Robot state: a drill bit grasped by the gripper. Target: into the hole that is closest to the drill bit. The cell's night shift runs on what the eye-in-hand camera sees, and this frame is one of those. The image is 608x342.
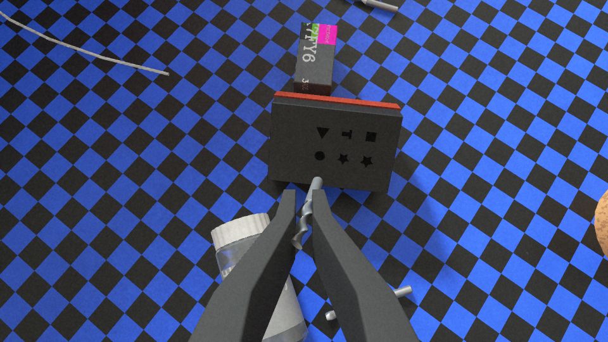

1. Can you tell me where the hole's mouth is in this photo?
(319, 156)
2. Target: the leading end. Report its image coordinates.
(317, 181)
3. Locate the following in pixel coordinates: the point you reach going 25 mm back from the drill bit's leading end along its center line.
(310, 203)
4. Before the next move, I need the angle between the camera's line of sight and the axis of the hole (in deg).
20
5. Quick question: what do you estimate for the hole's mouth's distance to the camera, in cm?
22.0 cm
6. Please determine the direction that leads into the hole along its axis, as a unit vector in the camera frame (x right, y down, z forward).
[0.07, -0.38, 0.92]
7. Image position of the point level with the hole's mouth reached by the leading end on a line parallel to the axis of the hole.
(320, 156)
